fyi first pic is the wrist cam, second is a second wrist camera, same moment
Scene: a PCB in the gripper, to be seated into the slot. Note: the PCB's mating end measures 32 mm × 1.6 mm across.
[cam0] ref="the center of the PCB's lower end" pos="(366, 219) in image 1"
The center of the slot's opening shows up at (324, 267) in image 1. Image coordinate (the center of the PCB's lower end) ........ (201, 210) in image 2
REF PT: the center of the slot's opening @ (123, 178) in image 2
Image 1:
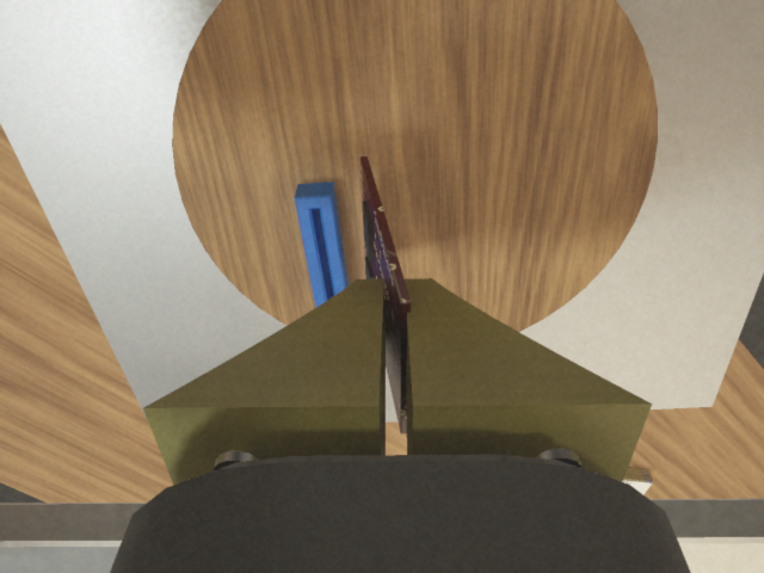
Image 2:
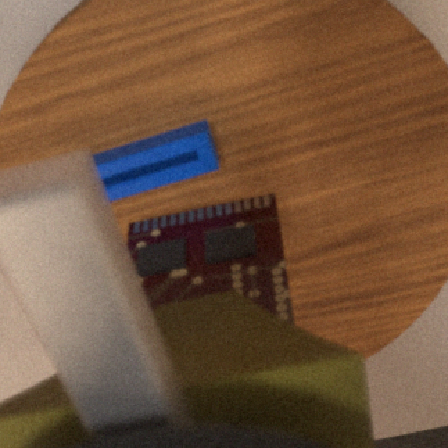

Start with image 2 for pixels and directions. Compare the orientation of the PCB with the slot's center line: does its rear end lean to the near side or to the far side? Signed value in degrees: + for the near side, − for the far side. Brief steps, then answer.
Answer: If it were straight, the PCB would be seen about 29° from end-on
It's seen about 38° from end-on
Its rear end leans 38 - 29 = 9° to the far side, so its tip points to the near side
=> -9
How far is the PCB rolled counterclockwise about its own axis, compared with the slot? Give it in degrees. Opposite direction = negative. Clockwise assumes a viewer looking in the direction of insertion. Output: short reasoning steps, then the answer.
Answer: Across its tip, its midline runs from (130, 225) to (275, 195)
Matched to the slot, that would run from (131, 228) to (274, 191)
So it's rolled about 3° clockwise
=> -3
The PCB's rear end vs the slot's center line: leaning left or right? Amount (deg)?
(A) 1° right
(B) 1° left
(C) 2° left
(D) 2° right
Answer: D
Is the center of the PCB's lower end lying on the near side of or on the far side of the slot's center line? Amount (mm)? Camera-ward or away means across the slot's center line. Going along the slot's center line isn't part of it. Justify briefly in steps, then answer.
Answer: Image 2: tip at (201, 210), slot at (123, 178)
Image 1: tip at (366, 219), slot at (324, 267)
Let g be the gap along the axis, d the offset away from image 2's camera, and s the offset to the right in image 2
s ≈ 16.9 mm
In image 2 it looks 2.6 mm out along the axis: 0.45 g + 0.88 d - 0.12 s = 2.6
In image 1 it looks -12.3 mm out along the axis: 0.59 g + 0.14 d - 0.8 s = -12.3
Solving: g = 0.9 mm, d = 4.8 mm
=> 4.8 mm to the far side
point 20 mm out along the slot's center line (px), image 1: (317, 319)
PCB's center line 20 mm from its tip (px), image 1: (379, 271)
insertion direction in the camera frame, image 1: [0.00, -0.61, 0.79]
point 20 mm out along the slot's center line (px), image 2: (112, 228)
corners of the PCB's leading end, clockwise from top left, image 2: (128, 222), (274, 192), (276, 198), (131, 228)
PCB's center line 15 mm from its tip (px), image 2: (202, 258)
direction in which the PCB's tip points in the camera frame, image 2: [-0.01, -0.74, 0.68]
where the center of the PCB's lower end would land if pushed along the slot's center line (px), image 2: (201, 208)
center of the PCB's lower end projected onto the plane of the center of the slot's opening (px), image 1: (366, 217)
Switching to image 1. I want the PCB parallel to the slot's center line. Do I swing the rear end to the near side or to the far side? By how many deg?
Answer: 0°
